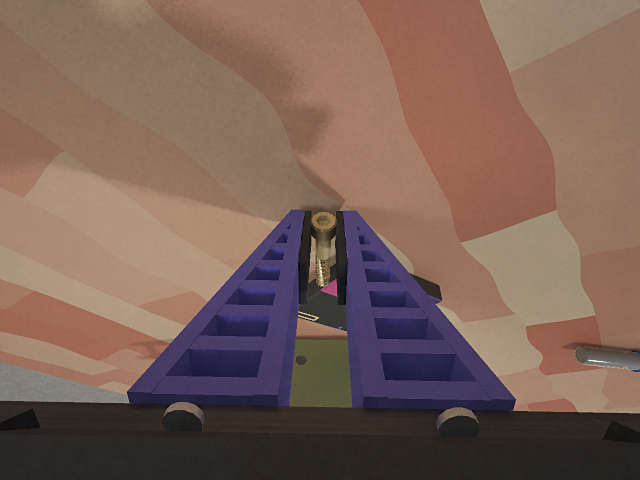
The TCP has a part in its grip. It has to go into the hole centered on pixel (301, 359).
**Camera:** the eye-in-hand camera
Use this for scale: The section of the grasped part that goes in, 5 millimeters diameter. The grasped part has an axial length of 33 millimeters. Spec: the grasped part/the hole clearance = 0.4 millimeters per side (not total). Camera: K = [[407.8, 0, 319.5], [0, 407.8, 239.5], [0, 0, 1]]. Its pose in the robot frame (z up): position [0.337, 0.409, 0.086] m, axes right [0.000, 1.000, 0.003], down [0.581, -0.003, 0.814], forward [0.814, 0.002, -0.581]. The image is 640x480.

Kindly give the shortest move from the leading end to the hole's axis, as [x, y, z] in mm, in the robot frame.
[0.0, -10.7, 0.2]
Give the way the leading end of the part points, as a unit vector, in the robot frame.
[1.00, 0.00, 0.04]
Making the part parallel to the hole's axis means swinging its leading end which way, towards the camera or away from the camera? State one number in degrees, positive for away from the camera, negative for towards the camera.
2
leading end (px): x=322, y=281
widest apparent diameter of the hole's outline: 11 px
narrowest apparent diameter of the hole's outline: 11 px
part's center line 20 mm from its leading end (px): x=323, y=247
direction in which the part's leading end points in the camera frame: [0.00, 0.61, 0.79]
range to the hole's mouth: 22.0 cm
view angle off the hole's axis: 19°
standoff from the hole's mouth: 81 mm
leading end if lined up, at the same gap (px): x=292, y=281
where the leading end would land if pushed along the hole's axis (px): x=321, y=359
